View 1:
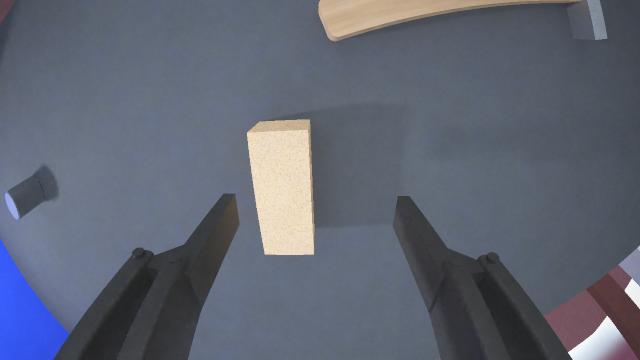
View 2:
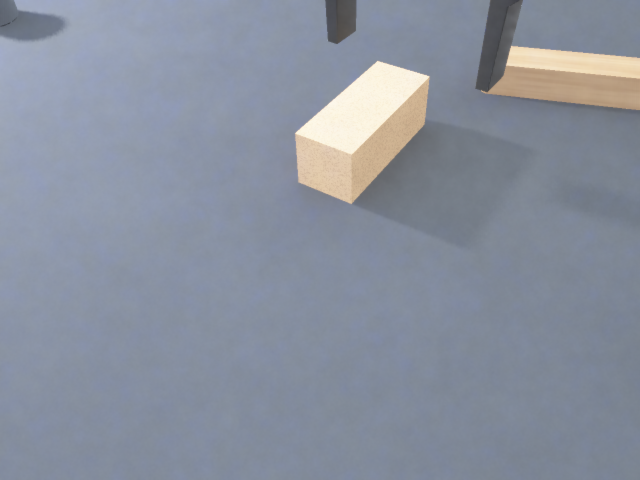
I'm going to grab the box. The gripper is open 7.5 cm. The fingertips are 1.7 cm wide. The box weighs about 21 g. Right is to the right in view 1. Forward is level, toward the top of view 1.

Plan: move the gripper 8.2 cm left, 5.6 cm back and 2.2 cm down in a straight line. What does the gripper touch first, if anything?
Nothing
